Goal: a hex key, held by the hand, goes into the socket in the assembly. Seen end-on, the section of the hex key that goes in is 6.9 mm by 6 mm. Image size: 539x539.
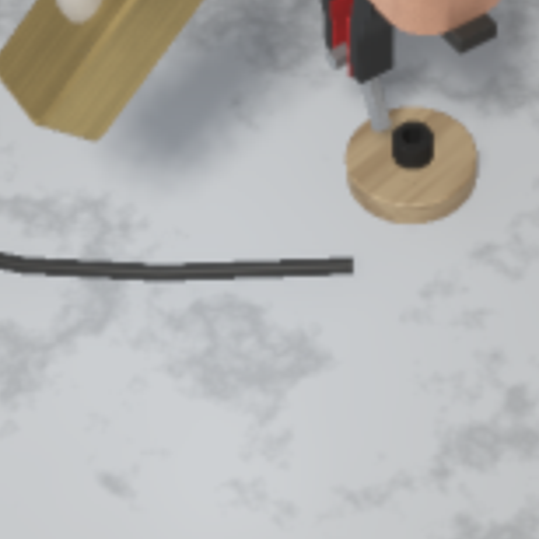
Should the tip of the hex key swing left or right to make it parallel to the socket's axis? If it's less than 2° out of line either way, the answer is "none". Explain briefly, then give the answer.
Tip at [381, 126]
10 mm back along its center line: [374, 100]
If it were straight, that would be at [380, 104]
The difference has a component of 5.9 px left
At about 3.23 px/mm, that's 5.9 / 3.23 = 1.8 mm
Its upper end leans asin(1.8 / 10) = 10° that way, so its tip points right
Answer: Left
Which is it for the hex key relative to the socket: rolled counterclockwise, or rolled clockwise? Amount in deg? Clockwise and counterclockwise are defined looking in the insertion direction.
Can't tell exactly from this view: somewhere between 24° clockwise and 26° counterclockwise. I'd look again from closer, or from another side.
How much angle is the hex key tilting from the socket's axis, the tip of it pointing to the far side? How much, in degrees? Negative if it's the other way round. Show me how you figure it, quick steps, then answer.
If it were straight, the hex key would be seen about 42° from end-on
It's seen about 55° from end-on
Its upper end leans 55 - 42 = 13° to the far side, so its tip points to the near side
Answer: -13
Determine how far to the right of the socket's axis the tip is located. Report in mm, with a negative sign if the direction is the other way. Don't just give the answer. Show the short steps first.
Tip at [381, 126], socket at [412, 135]
Gap along the axis ≈ 8.8 mm
Pushed straight in, it lands at [382, 144]
Its miss has a component of 30.6 px left
Scale that way ≈ 3.15 px/mm
Offset = 30.6 / 3.15 = 9.7 mm
Answer: -9.7
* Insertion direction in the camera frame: [0.01, 0.66, 0.75]
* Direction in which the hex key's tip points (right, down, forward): [0.20, 0.79, 0.57]
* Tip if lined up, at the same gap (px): [412, 117]
